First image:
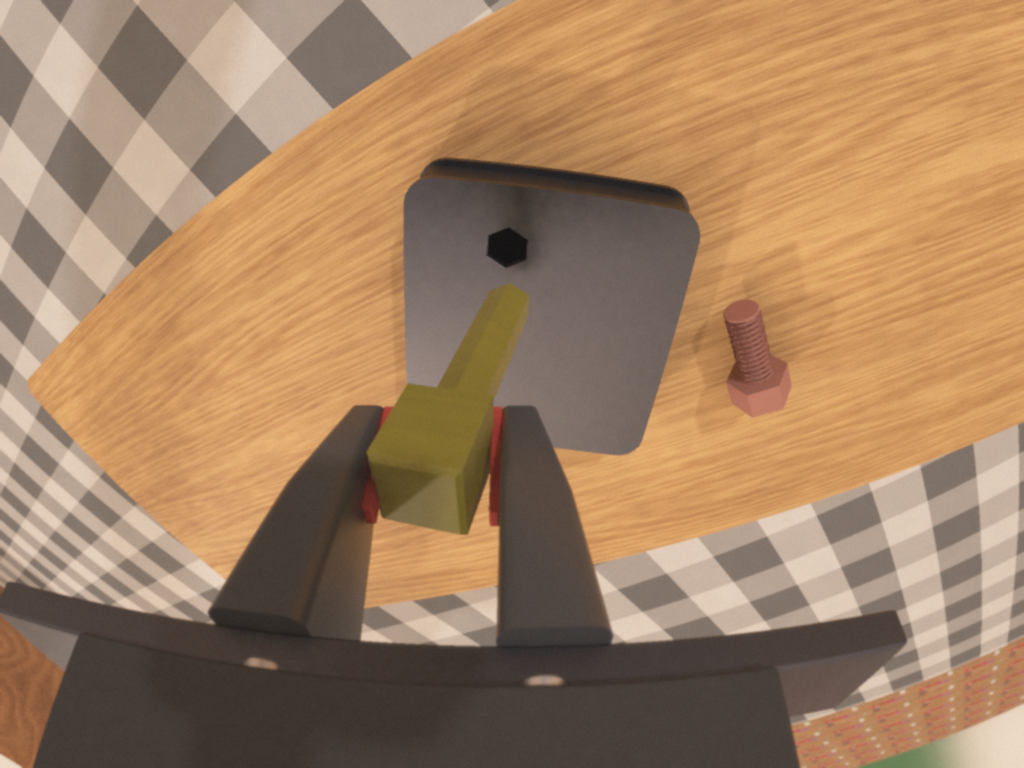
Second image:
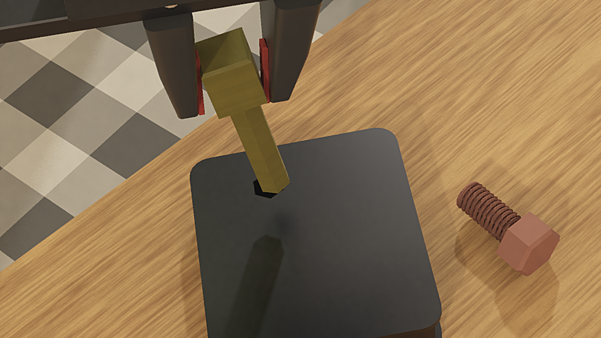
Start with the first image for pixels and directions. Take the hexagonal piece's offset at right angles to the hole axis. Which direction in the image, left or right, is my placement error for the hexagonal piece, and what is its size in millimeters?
Right, 3.8 mm
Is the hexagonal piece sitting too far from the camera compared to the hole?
Yes
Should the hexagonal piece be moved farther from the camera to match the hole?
No
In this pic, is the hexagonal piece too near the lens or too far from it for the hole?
Too far
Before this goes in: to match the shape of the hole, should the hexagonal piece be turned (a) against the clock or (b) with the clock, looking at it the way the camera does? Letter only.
b
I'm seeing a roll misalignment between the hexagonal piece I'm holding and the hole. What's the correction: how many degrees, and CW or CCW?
5° CW
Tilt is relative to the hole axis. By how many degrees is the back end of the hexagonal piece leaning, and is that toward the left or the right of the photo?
7°, toward the left.
